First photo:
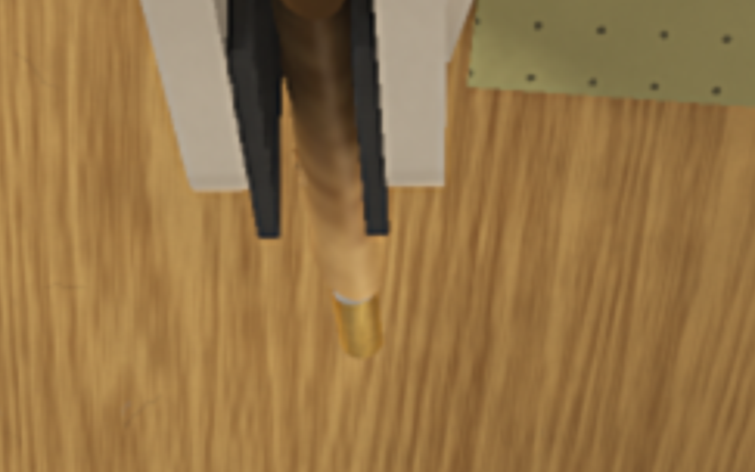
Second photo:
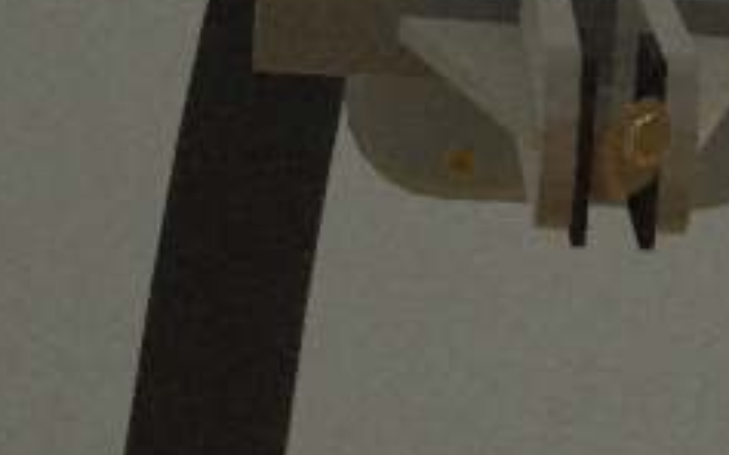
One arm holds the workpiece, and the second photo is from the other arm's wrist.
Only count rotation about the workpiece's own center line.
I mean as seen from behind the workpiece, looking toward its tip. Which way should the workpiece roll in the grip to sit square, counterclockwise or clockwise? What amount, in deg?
13.1° clockwise
